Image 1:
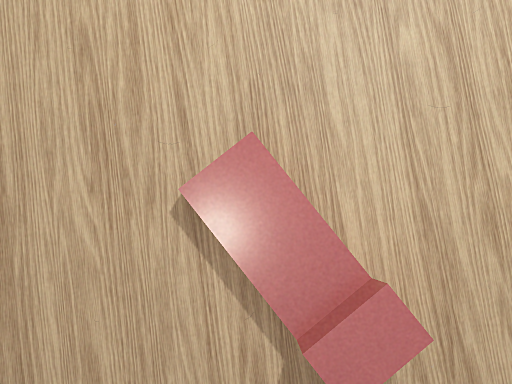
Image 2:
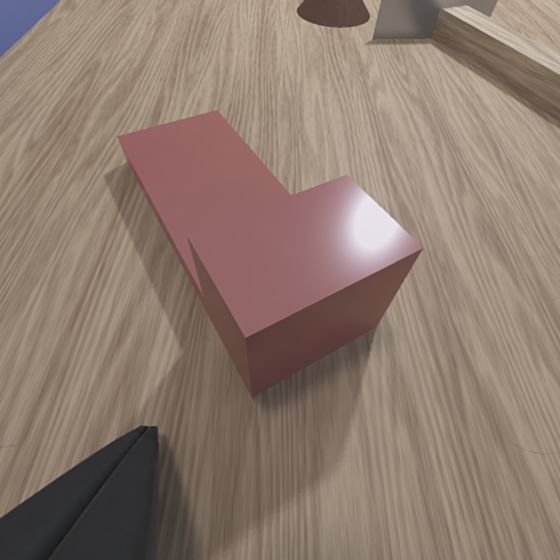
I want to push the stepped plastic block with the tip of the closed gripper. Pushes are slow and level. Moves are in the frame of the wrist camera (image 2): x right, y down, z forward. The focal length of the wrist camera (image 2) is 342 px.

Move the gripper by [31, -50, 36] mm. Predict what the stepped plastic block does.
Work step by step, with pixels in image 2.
The push goes from [150, 432] to [255, 274].
In image 2, it goes mostly up.
The center of mass is at [249, 234]. Projected to the push's height, it's at [249, 250].
The push's line passes right of the center of mass.
Pushing up, right of the center of mass, turns it counterclockwise.
Answer: It slides, and turns counterclockwise by about 15° (seen from above).
